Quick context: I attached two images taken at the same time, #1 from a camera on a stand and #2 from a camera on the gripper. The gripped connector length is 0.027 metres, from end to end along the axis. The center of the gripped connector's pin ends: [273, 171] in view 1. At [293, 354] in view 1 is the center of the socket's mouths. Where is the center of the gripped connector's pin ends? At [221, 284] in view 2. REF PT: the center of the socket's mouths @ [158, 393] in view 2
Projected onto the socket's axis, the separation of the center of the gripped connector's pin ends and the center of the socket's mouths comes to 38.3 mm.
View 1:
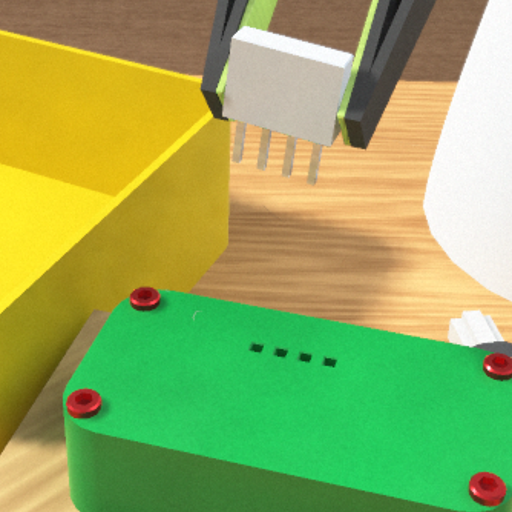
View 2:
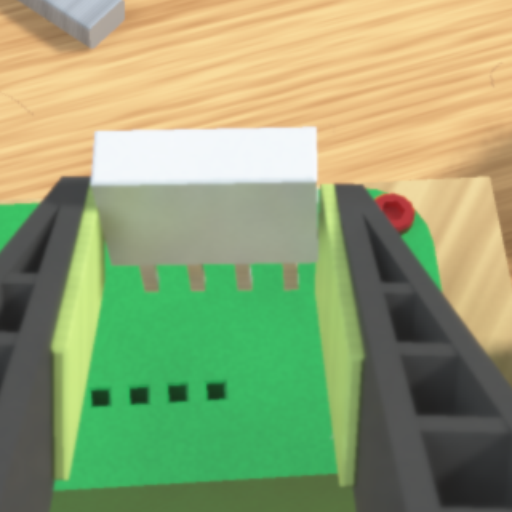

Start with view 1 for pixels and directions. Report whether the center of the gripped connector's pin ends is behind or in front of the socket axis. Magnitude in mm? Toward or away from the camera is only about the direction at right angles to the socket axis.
Behind, 7.4 mm
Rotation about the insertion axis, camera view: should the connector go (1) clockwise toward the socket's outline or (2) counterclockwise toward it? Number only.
2
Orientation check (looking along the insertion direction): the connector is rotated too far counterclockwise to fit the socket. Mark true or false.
False
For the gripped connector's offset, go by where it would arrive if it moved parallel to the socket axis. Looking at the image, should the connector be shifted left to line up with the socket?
No
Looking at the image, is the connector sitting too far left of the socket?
Yes
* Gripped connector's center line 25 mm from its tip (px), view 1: [291, 52]
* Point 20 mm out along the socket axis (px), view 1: [298, 274]
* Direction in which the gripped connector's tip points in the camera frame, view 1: [-0.14, 0.87, 0.47]
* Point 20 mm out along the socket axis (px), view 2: [156, 320]
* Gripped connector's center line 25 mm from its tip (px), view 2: [205, 162]
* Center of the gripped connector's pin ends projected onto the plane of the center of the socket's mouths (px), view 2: [215, 432]
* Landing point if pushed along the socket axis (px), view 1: [266, 329]
